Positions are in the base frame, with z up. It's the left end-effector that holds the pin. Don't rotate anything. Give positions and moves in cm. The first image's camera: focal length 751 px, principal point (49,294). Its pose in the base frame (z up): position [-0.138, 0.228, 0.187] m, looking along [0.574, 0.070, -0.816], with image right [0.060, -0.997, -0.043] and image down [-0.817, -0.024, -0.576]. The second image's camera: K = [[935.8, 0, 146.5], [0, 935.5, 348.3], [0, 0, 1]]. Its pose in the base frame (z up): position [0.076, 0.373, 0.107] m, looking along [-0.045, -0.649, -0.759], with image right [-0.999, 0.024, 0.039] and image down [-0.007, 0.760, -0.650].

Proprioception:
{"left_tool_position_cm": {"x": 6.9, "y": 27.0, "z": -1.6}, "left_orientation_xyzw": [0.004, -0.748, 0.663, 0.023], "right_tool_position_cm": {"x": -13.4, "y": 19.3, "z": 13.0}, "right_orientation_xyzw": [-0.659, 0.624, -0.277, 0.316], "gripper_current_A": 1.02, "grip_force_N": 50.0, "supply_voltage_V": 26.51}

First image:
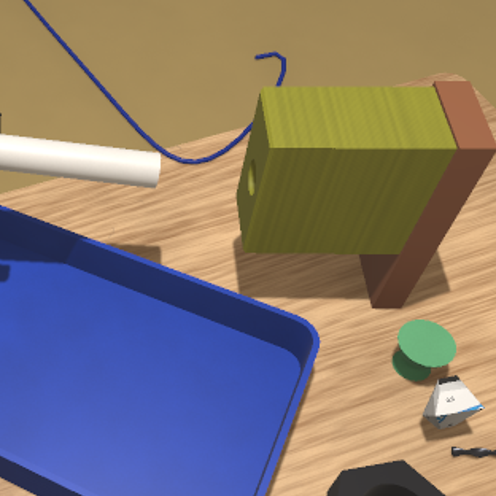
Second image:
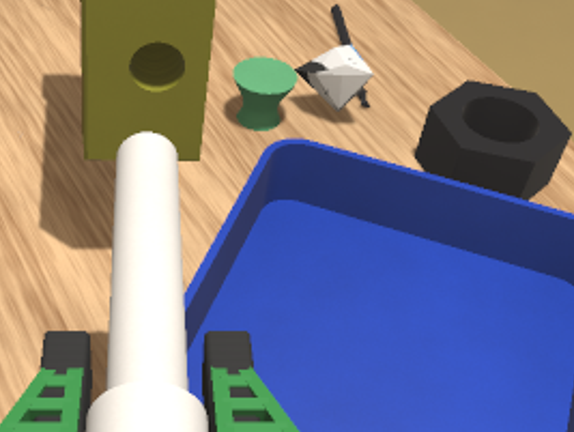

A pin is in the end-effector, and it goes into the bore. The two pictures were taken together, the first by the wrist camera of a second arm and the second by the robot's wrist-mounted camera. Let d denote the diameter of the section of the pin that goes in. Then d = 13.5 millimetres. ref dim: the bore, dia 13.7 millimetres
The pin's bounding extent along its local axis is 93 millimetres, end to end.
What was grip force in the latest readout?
50.0 N

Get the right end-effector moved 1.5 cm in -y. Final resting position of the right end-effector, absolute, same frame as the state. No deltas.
{"x": -13.4, "y": 17.8, "z": 13.0}
